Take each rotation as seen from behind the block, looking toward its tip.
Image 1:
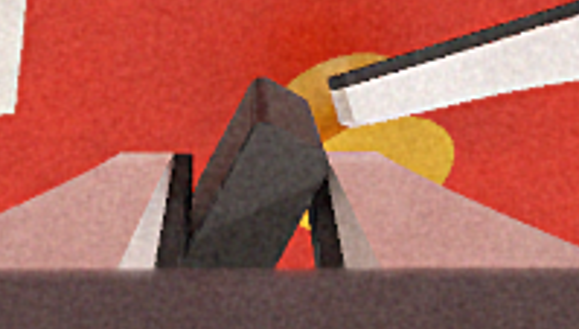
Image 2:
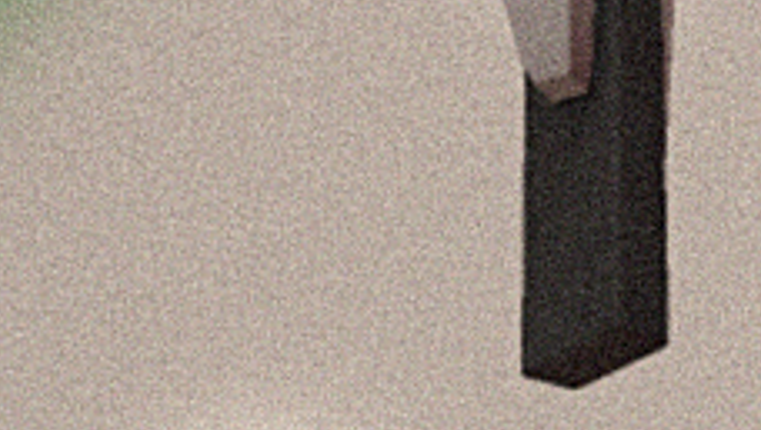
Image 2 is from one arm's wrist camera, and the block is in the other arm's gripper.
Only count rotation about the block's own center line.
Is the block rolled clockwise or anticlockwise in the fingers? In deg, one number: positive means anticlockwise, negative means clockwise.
-29
